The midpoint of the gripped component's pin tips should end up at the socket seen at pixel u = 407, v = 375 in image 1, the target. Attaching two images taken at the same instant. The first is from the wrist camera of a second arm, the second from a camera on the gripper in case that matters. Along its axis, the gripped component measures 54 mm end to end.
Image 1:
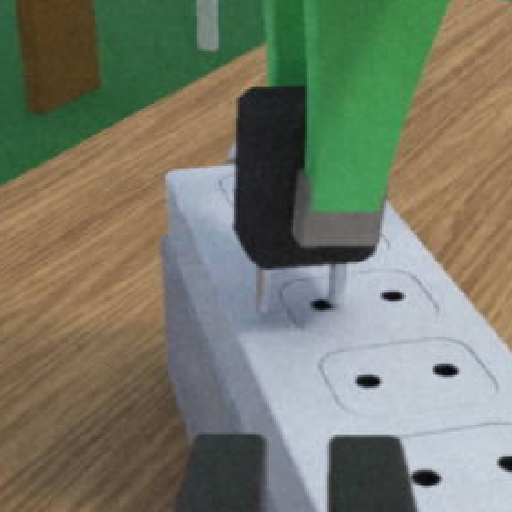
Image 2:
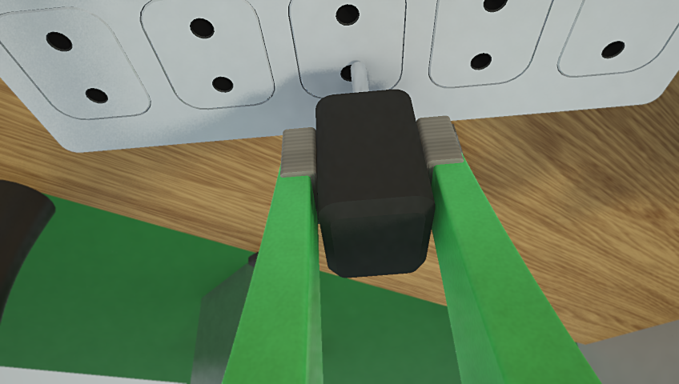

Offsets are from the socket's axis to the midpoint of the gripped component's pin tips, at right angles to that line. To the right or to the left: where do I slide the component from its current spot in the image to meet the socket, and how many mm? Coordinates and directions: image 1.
To the right, 26.4 mm
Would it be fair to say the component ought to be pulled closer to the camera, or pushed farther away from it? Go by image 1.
pulled
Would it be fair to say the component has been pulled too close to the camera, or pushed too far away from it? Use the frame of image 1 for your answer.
pushed
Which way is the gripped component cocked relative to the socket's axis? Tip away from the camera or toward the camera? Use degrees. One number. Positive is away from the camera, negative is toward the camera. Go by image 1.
-1
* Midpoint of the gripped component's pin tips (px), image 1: [299, 306]
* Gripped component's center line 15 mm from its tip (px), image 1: [303, 252]
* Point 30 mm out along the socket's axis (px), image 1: [414, 259]
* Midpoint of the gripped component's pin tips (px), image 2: [359, 93]
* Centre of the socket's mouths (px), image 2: [487, 33]
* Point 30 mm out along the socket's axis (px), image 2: [519, 111]
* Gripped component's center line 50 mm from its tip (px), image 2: [375, 232]
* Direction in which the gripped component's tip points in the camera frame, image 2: [-0.05, -0.79, 0.61]
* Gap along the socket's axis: 1.6 mm
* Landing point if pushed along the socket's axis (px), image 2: [358, 89]
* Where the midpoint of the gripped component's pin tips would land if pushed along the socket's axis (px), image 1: [299, 311]
